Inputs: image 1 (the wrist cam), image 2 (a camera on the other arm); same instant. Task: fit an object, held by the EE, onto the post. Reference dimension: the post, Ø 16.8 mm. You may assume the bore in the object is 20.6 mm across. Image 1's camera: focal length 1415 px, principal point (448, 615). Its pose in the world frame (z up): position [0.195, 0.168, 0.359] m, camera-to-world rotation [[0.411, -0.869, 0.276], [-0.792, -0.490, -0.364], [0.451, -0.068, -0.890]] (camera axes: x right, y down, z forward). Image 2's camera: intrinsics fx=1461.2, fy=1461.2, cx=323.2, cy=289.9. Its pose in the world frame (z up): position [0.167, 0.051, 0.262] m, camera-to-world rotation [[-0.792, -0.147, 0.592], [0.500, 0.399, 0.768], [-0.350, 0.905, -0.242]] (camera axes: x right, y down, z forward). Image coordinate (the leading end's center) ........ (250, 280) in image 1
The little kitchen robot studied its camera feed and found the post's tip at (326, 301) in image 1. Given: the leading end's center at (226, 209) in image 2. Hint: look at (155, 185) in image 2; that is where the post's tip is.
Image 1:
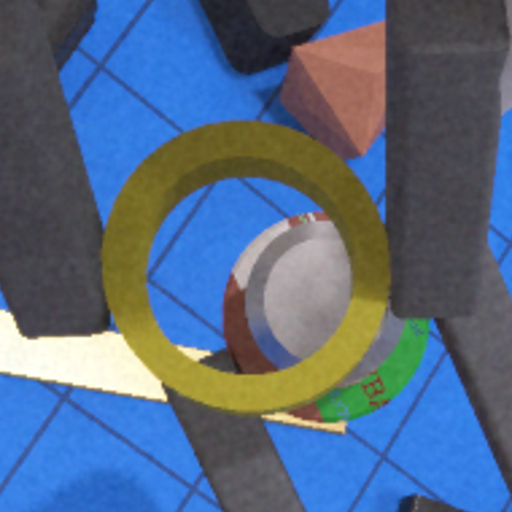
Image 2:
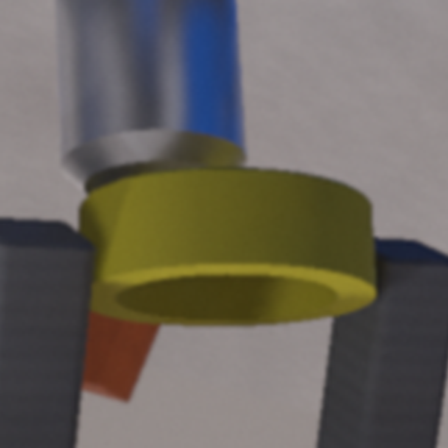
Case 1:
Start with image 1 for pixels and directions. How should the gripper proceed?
Tilt the object's back end 3.7 degrees toward the bottom of the picture, pivoting on its leading end. Move the object 7.7 mm right and 1.9 mm toward the bottom of the picture. Then push it straight on.
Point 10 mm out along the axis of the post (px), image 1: (327, 293)
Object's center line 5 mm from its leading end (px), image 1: (248, 272)
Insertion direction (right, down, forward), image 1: [-0.09, -0.14, 0.99]
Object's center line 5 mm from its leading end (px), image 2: (227, 261)
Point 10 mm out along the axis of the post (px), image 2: (160, 292)
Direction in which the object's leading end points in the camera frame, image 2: [-0.03, -0.98, 0.21]
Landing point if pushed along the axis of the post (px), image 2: (226, 199)
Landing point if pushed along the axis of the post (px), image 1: (250, 281)
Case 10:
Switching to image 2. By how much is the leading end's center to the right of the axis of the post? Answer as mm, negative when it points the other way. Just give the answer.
+6.4
